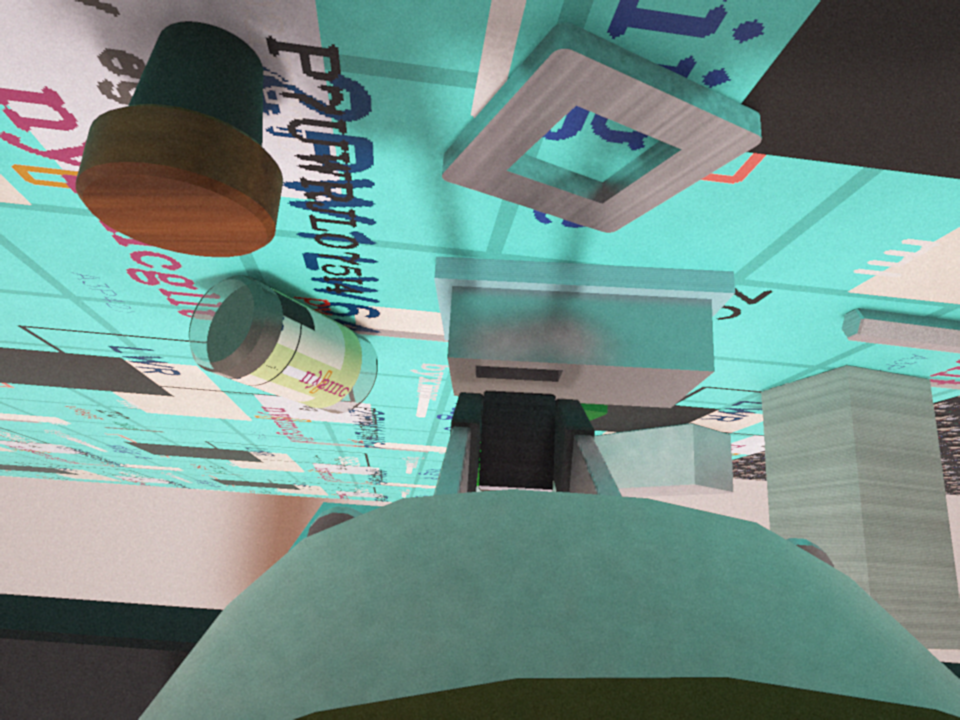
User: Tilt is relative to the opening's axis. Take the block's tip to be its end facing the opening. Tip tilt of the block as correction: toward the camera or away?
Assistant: As correction, the tip should be tilted 2° away from the camera.
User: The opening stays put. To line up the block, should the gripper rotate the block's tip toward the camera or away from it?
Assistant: Rotate the tip 2° away from the camera.
